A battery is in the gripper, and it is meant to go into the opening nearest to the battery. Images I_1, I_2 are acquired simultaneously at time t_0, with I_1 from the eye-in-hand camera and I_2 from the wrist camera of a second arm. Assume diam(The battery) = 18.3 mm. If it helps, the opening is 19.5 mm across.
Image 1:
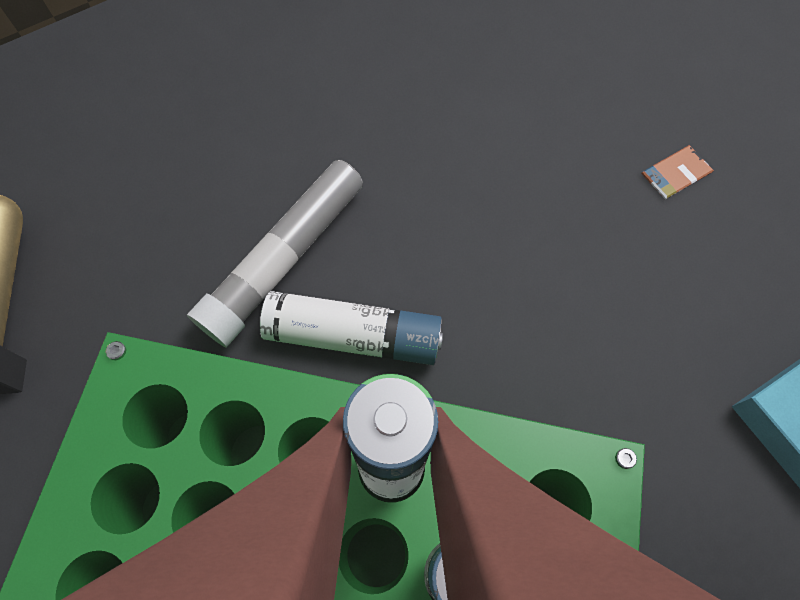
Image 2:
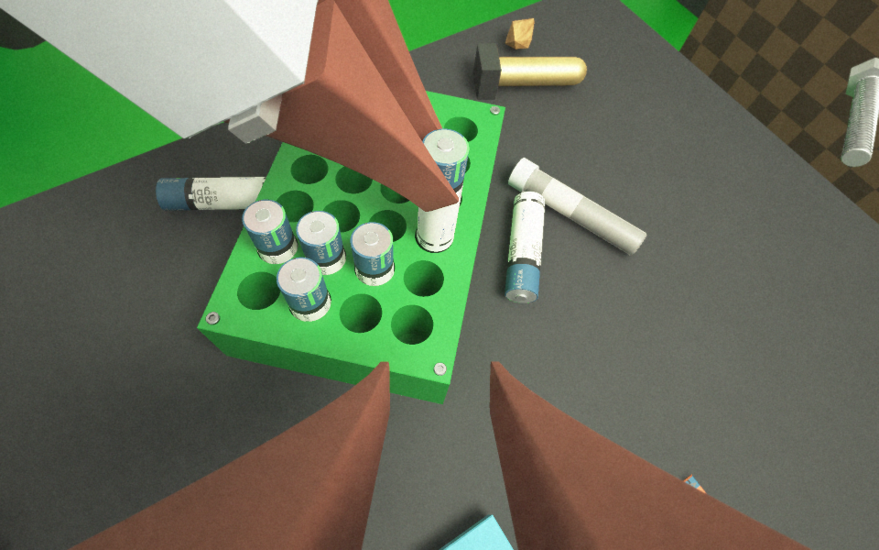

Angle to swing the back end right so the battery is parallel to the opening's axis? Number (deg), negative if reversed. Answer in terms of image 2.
0
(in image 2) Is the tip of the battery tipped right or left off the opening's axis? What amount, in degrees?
0°
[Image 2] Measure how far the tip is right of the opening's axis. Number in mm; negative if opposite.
+0.5
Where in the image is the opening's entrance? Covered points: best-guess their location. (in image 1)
(391, 467)
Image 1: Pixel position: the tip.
(391, 465)
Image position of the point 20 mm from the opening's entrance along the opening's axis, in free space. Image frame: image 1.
(391, 457)
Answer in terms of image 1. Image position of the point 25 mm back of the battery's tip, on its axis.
(391, 452)
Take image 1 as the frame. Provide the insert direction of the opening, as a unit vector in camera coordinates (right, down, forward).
[0.00, 0.38, 0.93]
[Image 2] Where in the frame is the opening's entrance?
(434, 236)
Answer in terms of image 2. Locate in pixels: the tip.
(435, 235)
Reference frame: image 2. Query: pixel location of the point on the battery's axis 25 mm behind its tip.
(438, 207)
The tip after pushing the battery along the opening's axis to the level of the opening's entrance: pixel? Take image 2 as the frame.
(435, 236)
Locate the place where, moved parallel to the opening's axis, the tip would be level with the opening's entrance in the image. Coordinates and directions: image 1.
(391, 465)
